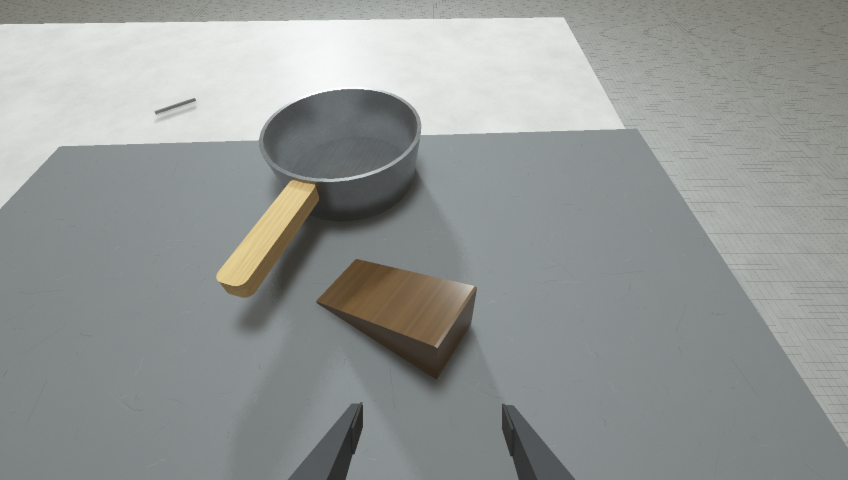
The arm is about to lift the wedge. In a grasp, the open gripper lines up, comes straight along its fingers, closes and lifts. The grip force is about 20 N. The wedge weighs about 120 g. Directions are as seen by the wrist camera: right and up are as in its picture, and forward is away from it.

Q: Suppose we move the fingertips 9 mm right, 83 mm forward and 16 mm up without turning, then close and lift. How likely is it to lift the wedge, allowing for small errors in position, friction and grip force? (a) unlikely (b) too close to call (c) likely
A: a

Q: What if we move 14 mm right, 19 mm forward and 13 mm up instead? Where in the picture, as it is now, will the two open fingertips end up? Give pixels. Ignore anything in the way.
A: [401, 366] and [525, 367]
